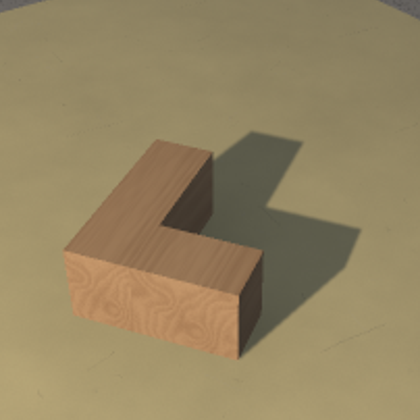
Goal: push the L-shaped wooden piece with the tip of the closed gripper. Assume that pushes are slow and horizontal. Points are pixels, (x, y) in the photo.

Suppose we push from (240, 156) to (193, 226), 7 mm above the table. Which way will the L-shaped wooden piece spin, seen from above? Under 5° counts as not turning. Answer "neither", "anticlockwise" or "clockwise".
neither
